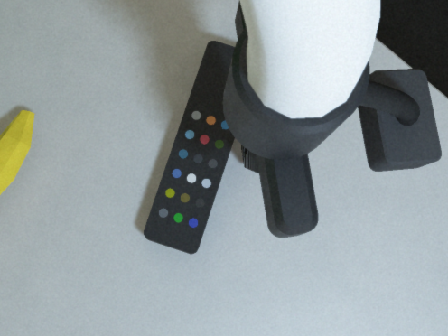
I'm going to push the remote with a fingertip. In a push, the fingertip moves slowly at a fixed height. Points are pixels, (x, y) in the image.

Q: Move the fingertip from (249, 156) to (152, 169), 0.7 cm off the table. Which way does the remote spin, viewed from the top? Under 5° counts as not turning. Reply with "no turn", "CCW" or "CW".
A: CW
